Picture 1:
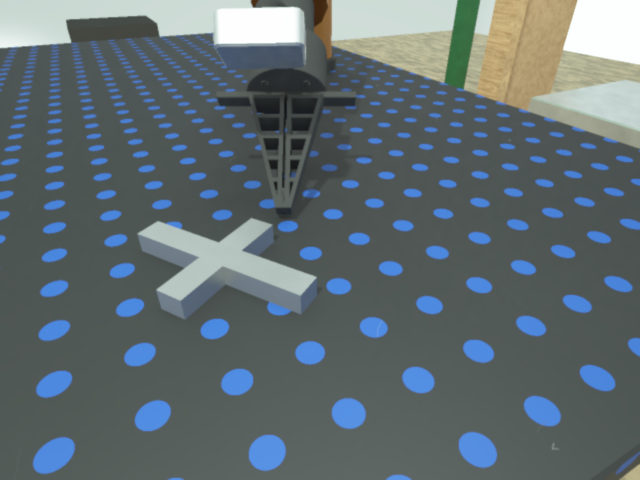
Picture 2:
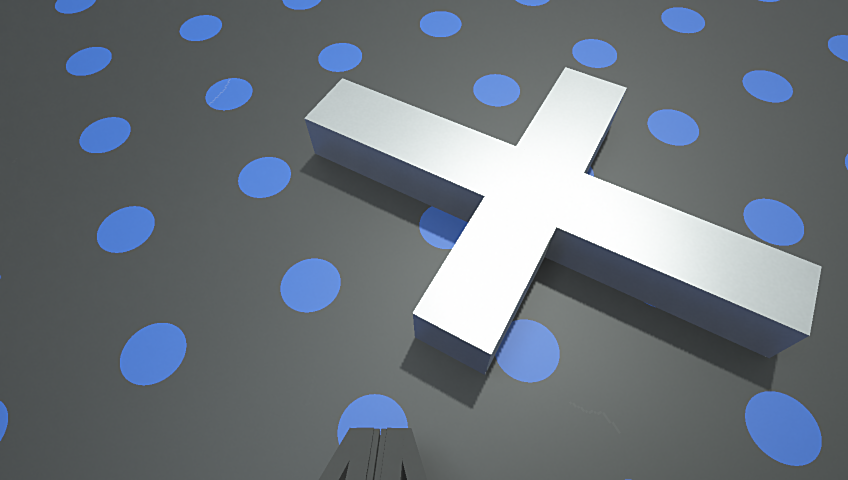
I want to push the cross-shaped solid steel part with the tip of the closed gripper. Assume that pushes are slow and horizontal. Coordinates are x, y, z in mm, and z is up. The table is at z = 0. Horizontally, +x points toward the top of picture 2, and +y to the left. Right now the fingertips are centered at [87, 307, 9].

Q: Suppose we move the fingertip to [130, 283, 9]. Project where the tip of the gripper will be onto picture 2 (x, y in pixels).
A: [488, 261]

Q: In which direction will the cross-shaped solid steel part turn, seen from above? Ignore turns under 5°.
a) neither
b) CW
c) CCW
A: a
